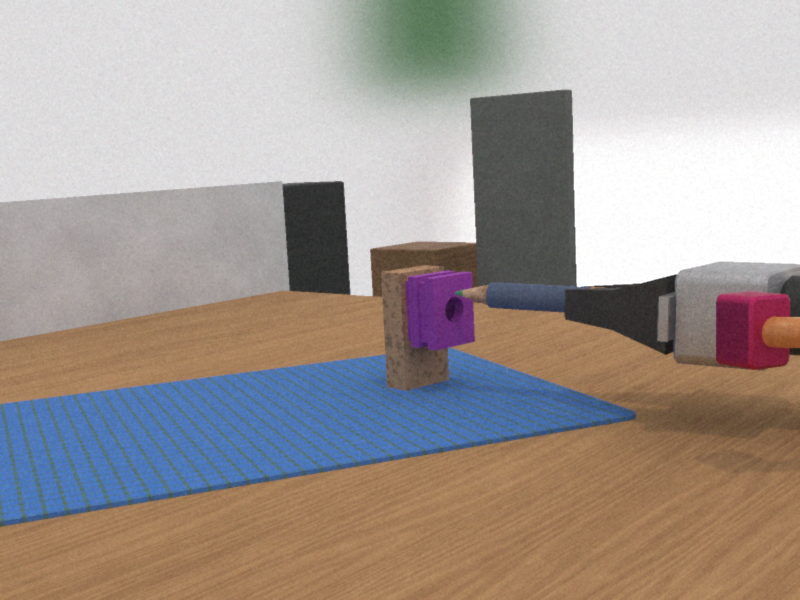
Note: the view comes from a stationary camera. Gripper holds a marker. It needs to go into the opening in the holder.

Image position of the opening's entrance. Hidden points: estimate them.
(454, 309)
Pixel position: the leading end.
(455, 293)
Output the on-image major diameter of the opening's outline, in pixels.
26
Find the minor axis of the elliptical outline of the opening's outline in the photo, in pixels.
18
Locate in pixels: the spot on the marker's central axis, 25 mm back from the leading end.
(490, 295)
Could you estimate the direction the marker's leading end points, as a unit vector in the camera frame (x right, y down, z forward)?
[-0.84, -0.06, 0.54]
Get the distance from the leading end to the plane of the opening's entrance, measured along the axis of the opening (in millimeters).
1.5
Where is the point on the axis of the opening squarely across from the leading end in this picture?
(456, 309)
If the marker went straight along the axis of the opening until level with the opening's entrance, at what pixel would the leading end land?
(453, 292)
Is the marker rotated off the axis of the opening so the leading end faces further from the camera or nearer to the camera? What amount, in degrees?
15° nearer
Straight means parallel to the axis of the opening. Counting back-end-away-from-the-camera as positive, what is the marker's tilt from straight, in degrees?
15 degrees
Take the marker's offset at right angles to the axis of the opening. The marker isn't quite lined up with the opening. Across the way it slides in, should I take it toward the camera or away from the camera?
away
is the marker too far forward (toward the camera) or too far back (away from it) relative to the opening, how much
too far forward, 2.1 mm
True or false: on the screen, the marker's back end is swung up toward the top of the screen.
True
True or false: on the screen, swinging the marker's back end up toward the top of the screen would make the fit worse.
True
